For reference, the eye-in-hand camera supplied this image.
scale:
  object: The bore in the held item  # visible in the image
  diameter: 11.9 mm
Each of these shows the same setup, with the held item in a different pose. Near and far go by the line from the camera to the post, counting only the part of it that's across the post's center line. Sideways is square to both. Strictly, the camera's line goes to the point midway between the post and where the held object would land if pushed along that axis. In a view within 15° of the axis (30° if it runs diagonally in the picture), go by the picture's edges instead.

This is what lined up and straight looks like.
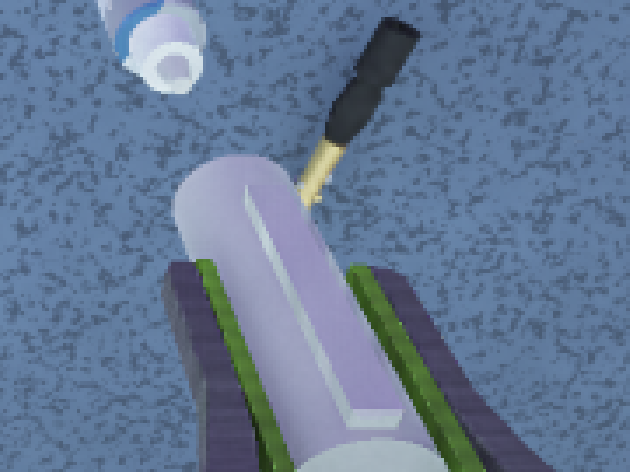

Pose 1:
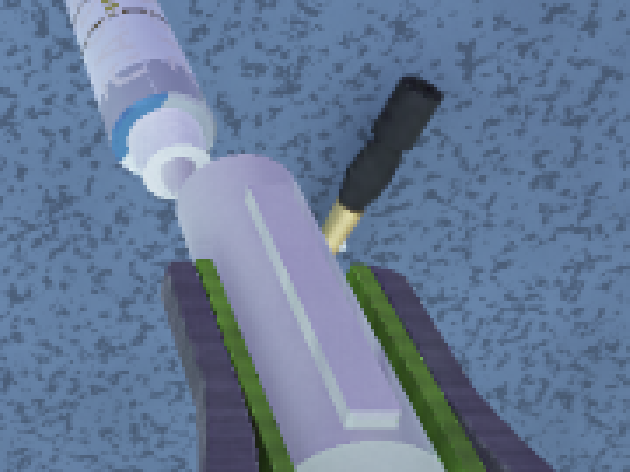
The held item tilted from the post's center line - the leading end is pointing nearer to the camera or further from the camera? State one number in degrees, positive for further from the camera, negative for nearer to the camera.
0
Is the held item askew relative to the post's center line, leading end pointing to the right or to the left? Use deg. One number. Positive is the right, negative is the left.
1

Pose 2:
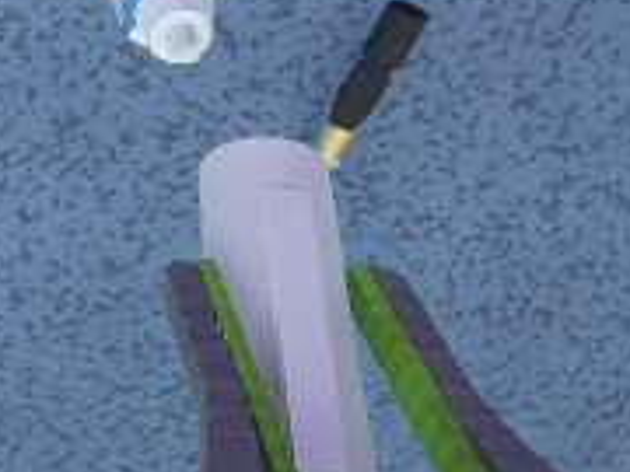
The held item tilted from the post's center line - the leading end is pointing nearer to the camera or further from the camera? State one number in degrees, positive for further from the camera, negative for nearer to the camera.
-13
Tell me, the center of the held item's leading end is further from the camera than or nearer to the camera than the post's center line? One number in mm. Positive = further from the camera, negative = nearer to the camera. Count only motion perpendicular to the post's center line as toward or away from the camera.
2.3
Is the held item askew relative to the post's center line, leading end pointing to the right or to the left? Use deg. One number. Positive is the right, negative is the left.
17

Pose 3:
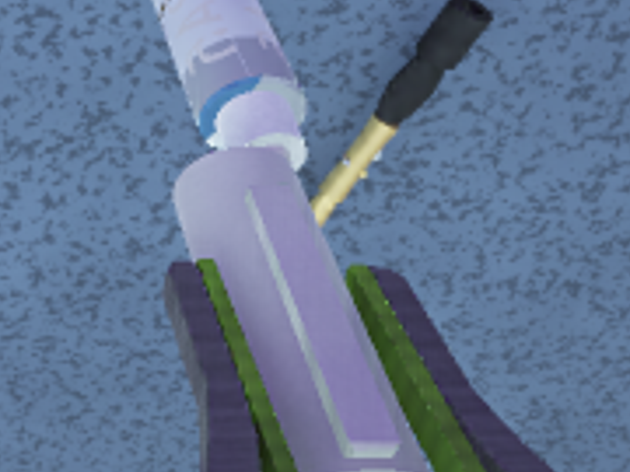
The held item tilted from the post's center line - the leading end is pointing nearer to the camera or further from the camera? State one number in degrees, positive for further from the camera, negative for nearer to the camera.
0
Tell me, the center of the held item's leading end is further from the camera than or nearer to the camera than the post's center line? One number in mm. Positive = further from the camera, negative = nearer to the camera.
-5.3
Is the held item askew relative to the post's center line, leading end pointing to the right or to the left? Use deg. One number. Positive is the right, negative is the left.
0

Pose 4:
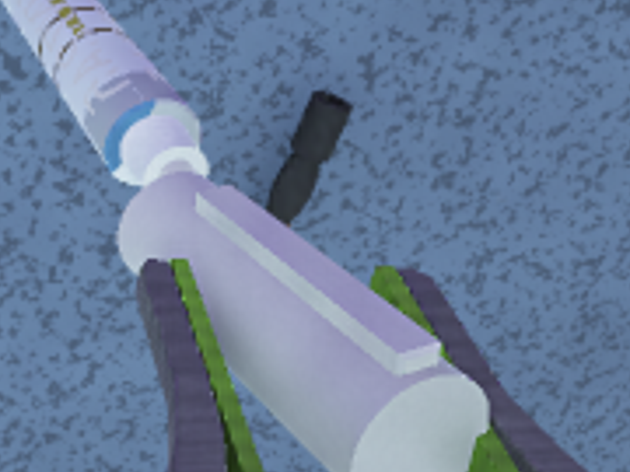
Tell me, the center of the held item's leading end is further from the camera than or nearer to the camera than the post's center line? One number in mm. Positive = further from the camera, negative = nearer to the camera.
-3.5
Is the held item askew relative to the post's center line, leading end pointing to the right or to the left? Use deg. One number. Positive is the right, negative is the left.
-11

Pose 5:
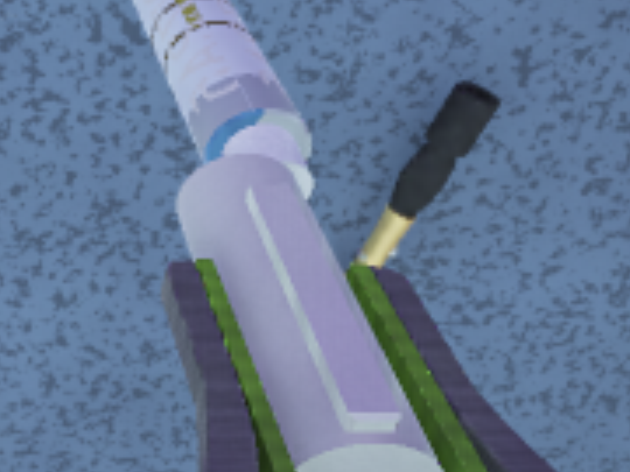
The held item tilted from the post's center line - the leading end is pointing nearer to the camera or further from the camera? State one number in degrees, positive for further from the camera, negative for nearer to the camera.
-1
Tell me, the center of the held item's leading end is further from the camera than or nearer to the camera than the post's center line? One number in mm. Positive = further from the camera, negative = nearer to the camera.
-6.5
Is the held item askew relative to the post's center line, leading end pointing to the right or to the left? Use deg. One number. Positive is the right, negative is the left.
2
